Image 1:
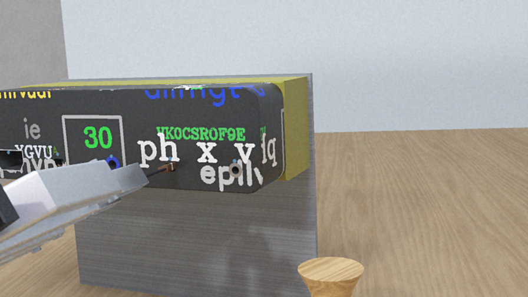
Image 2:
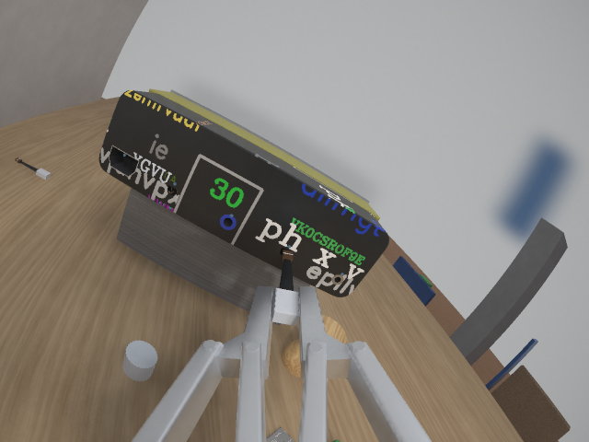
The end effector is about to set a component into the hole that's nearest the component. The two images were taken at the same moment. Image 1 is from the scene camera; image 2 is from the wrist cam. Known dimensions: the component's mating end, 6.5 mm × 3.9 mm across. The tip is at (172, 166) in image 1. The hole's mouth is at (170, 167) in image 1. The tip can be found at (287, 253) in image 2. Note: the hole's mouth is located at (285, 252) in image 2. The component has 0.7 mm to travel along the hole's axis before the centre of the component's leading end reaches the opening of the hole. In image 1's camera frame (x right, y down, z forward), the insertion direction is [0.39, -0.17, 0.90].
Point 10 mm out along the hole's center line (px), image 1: (161, 171)
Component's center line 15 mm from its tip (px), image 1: (157, 171)
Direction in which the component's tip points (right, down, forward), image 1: [0.39, -0.17, 0.90]
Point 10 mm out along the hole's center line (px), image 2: (284, 260)
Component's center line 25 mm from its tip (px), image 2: (286, 274)
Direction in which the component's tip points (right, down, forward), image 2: [0.00, -0.35, 0.94]
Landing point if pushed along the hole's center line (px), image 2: (287, 252)
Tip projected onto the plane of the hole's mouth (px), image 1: (172, 166)

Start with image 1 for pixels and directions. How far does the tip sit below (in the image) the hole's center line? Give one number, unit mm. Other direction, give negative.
0

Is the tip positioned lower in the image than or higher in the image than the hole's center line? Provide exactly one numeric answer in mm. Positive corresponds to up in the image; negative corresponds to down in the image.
0

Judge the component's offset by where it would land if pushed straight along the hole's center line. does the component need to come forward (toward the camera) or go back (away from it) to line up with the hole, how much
back, 2 mm

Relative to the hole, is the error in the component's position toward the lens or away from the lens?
Toward the lens
